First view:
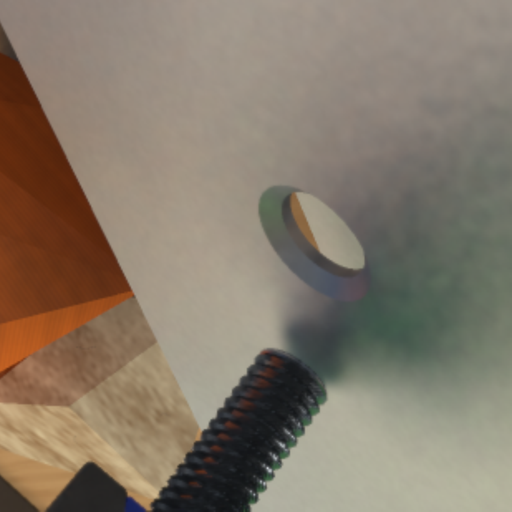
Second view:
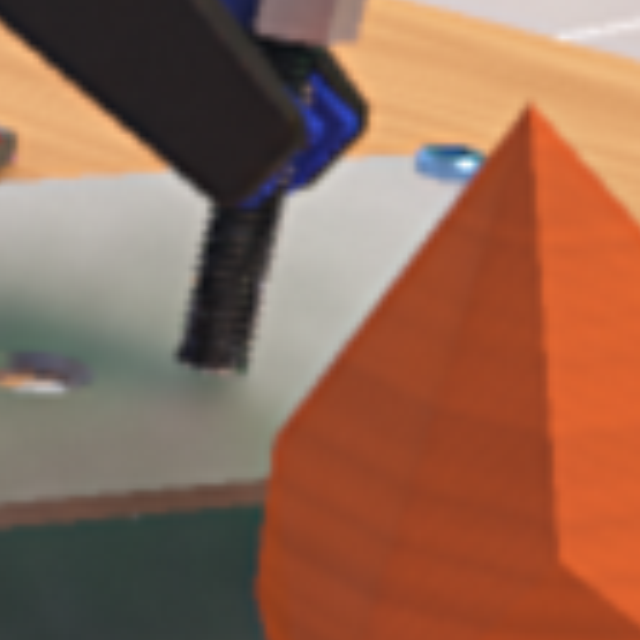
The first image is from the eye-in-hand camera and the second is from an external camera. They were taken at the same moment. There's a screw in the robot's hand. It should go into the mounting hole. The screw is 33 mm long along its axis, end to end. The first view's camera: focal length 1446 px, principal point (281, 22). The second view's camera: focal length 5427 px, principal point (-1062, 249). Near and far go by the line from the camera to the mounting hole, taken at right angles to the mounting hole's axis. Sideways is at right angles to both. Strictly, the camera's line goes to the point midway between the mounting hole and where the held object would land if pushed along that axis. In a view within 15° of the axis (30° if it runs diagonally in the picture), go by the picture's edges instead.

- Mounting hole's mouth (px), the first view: (313, 244)
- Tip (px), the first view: (294, 373)
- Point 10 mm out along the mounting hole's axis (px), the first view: (212, 342)
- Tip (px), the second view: (210, 366)
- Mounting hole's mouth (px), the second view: (33, 370)
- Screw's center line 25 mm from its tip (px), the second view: (280, 55)
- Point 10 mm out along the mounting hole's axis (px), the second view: (46, 249)
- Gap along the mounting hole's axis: 1.5 mm
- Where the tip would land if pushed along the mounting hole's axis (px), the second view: (208, 385)
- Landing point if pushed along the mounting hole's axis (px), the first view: (308, 359)

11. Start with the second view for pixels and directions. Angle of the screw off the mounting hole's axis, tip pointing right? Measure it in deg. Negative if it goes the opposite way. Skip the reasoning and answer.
-6

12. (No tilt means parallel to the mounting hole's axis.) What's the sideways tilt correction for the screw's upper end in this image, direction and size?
Left, 6°

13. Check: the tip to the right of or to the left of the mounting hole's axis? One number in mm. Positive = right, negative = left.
13.4

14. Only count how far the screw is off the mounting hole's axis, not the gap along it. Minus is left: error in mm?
13.4 mm

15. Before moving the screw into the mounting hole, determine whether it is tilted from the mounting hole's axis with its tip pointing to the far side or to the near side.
Near side
